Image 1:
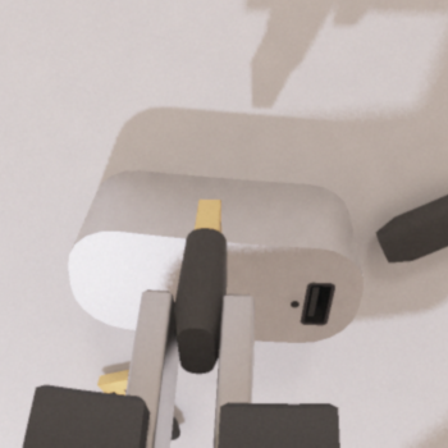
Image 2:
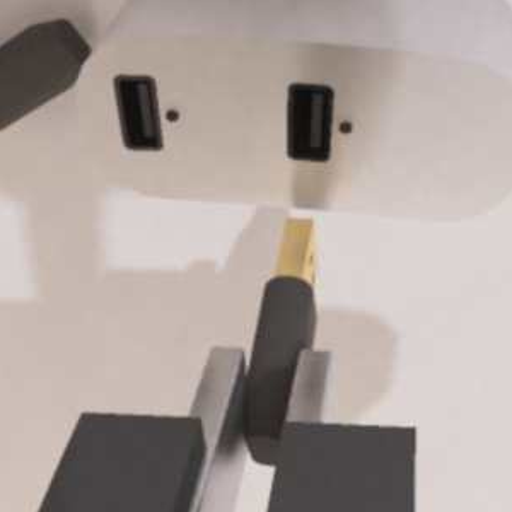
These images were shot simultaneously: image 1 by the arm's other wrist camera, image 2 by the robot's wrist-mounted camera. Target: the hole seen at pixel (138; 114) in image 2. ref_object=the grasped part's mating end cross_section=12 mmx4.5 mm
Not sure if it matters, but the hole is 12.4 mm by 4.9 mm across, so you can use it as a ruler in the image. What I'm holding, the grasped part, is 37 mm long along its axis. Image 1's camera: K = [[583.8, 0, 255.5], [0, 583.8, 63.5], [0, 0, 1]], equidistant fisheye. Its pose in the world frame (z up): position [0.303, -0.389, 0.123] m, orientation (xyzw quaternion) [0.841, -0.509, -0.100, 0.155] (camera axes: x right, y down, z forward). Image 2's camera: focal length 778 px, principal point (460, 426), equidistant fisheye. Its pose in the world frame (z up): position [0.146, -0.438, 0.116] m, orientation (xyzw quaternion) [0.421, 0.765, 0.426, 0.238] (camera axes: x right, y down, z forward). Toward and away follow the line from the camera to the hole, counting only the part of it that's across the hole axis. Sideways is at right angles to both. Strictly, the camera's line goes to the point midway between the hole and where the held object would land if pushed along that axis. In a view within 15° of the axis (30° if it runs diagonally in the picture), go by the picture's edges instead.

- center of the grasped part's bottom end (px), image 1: (210, 224)
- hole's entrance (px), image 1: (317, 304)
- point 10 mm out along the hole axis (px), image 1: (320, 336)
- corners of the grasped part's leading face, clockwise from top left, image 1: (198, 198), (221, 199), (222, 248), (200, 248)
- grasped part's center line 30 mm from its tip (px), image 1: (200, 320)
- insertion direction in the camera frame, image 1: [0.01, -0.36, 0.93]
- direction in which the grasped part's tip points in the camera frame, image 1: [-0.01, -0.28, 0.96]
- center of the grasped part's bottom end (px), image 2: (303, 241)
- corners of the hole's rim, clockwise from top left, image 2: (118, 79), (150, 80), (158, 147), (128, 145)
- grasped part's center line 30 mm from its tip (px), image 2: (274, 405)
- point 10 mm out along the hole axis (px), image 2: (118, 156)
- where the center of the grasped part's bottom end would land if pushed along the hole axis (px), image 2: (304, 234)
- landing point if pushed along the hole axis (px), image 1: (211, 219)
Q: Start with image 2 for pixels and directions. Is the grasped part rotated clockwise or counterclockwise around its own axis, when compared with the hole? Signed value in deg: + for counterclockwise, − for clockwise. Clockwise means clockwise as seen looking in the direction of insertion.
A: 4
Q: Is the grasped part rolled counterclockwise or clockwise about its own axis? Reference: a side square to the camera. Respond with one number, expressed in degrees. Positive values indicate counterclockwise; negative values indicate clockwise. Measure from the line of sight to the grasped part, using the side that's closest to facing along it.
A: 11
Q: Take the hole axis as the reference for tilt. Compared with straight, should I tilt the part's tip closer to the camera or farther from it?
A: Farther from the camera.
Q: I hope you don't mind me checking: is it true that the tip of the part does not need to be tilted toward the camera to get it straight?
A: Yes
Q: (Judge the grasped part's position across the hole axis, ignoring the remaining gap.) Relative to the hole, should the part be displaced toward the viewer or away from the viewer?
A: Toward the viewer
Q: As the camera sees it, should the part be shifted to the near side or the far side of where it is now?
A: the near side
